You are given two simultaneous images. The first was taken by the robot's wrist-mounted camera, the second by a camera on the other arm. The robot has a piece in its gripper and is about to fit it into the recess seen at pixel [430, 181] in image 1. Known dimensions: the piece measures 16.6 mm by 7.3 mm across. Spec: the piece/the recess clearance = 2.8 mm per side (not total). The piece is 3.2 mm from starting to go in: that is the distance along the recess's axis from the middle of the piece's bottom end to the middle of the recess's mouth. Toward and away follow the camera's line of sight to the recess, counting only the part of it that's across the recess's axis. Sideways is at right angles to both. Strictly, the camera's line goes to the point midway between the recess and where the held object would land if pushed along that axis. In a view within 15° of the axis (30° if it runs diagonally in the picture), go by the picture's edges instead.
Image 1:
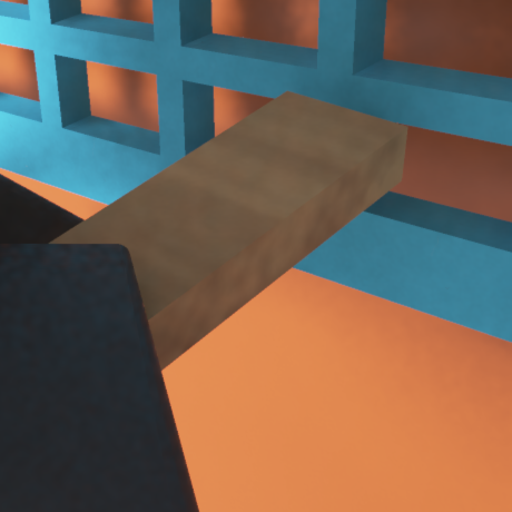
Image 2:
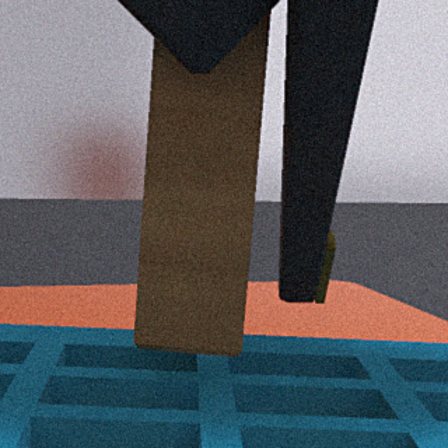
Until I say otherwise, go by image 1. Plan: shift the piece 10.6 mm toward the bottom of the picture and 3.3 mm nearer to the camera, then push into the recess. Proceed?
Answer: Not yet. Swing the piece's rear end 3.1° toward the top of the picture and 5.1° nearer to the camera, pivoting on its tip. Twist it 4.7° anticlockwise, as seen from its rear end. Then make that move, and guide it straight in.

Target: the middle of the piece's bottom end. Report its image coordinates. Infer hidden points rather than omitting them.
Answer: [347, 131]

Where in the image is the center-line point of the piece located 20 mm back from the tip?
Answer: [245, 203]

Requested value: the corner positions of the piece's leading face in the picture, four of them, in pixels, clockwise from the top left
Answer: [297, 96], [404, 128], [399, 168], [296, 134]

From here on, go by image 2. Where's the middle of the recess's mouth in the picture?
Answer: [128, 357]

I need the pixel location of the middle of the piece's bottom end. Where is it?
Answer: [188, 350]

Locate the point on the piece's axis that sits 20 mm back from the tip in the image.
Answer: [198, 220]

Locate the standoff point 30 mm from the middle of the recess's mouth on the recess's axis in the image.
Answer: [134, 170]

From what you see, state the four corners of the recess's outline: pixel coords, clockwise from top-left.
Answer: [65, 343], [196, 349], [197, 372], [54, 365]

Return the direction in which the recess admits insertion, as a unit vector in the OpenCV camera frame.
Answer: [-0.04, 0.97, 0.25]

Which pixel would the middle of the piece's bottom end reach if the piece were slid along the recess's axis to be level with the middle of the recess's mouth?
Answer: [187, 369]

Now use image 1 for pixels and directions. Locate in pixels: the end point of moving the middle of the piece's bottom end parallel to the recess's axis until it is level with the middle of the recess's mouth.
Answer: [361, 123]
